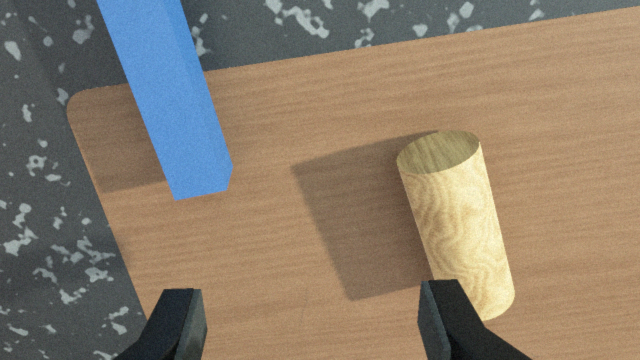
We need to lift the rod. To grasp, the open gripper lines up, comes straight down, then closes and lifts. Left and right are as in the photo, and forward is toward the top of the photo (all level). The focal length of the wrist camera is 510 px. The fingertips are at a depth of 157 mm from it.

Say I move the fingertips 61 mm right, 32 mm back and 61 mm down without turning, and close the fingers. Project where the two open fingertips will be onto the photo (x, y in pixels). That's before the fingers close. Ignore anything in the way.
[373, 267] and [519, 262]

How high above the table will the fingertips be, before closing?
12 mm

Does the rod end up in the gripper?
Yes.

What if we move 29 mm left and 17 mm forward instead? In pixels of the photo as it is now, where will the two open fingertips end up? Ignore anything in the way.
[97, 266] and [325, 259]
